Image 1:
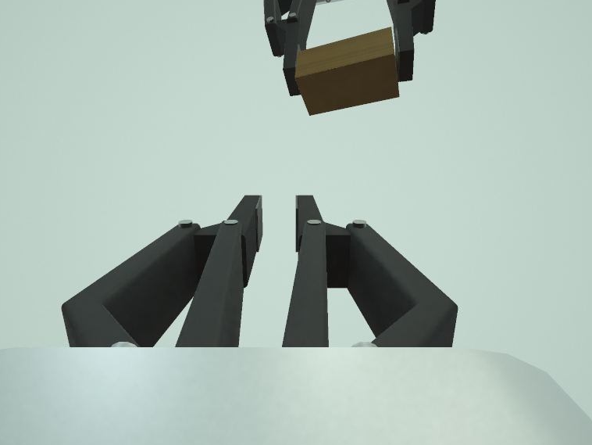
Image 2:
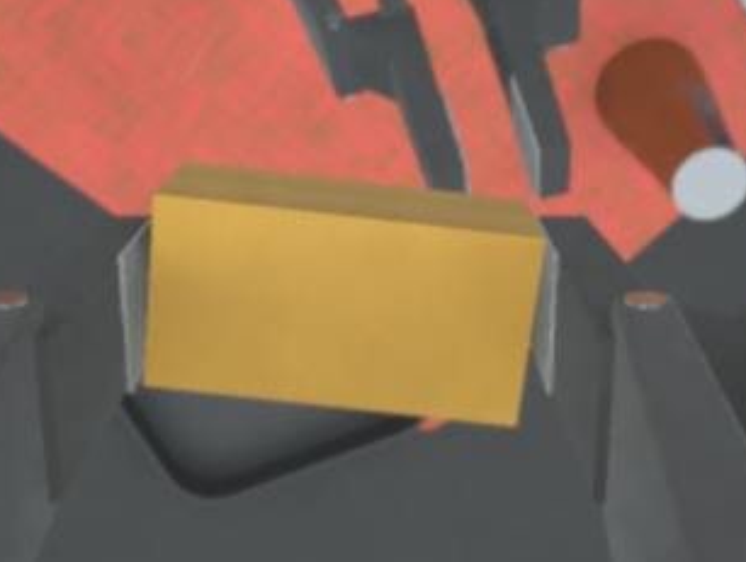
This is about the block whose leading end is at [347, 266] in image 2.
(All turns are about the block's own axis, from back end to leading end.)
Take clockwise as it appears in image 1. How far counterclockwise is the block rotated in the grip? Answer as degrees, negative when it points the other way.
7
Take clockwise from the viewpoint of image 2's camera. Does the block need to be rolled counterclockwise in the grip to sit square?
Yes
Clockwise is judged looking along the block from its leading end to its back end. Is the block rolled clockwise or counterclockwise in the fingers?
Counterclockwise
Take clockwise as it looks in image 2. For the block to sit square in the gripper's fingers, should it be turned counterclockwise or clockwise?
Counterclockwise
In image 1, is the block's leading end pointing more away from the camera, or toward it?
Toward
